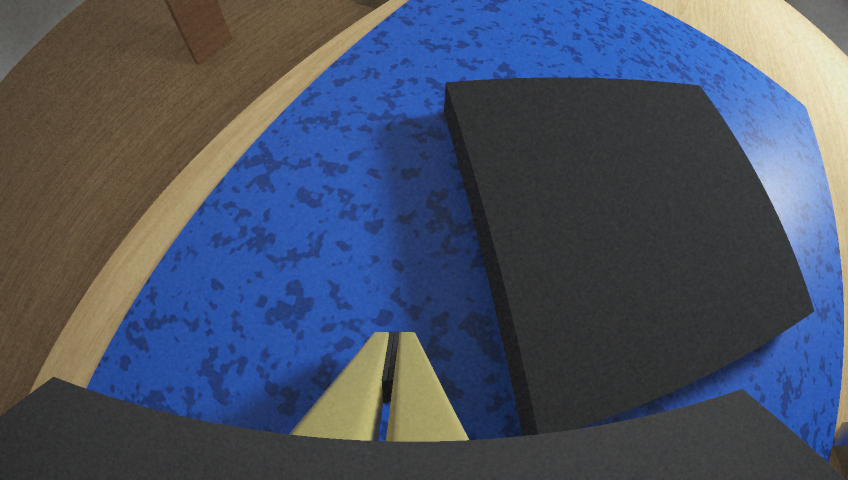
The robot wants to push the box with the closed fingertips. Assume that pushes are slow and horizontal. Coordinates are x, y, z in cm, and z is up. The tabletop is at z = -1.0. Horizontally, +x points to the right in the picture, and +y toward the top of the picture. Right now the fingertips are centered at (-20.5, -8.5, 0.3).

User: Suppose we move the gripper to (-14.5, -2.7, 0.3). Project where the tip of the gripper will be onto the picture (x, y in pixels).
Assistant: (532, 209)

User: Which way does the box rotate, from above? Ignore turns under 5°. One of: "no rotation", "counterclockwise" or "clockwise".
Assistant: clockwise

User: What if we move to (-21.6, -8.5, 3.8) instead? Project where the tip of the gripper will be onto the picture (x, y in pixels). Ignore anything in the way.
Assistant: (351, 320)

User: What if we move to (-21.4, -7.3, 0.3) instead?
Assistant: (373, 311)
